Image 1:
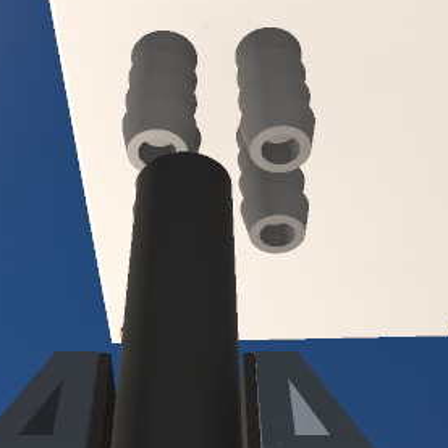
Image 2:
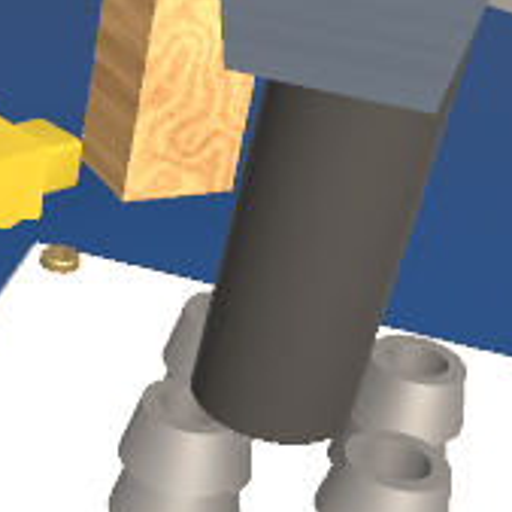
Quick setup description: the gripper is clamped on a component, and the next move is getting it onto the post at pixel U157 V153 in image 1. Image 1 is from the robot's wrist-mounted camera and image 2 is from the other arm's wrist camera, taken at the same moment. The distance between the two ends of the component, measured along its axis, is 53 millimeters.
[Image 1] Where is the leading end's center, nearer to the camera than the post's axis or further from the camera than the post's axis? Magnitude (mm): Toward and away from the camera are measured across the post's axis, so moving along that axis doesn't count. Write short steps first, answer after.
Image 1: leading end at [184, 185], post at [157, 153]
Image 2: leading end at [268, 399], post at [191, 404]
Let g be the gap along the axis, d the offset away from image 1's camera, and s the offset to the right in image 1
s ≈ 4.3 mm
In image 1 it looks 4.6 mm out along the axis: 0.65 g + 0.76 d - 0.02 s = 4.6
In image 2 it looks 2.0 mm out along the axis: 0.84 g - 0.11 d + 0.53 s = 2.0
Solving: g = 0.4 mm, d = 5.8 mm
=> further, 5.8 mm

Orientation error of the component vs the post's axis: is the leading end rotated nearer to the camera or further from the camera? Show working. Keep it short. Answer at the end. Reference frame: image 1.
If it were straight, the component would be seen about 43° from end-on
It's seen about 45° from end-on
Its back end leans 45 - 43 = 2° further from the camera, so its leading end points nearer to the camera
=> nearer

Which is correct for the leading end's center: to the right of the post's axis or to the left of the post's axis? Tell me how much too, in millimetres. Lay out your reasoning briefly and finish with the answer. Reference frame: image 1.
Leading end at [184, 185], post at [157, 153]
Gap along the axis ≈ 0.4 mm
Pushed straight on, it lands at [184, 183]
Its miss has a component of 28.5 px to the right
Scale that way ≈ 6.58 px/mm
Offset = 28.5 / 6.58 = 4.3 mm
=> right, 4.3 mm
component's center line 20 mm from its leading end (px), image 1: [181, 291]
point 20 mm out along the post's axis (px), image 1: [150, 255]
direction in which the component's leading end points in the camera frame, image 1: [0.00, -0.63, 0.77]
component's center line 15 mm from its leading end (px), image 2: [309, 257]
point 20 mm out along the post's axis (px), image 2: [233, 208]
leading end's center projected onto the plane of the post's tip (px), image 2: [267, 402]
